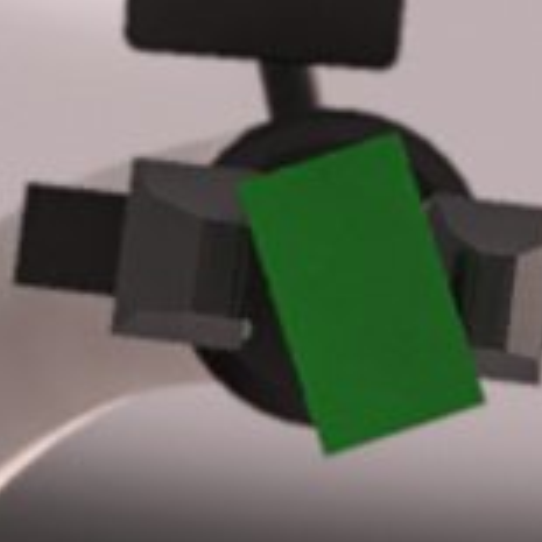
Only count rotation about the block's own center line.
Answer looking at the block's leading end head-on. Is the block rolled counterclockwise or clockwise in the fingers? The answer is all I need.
counterclockwise
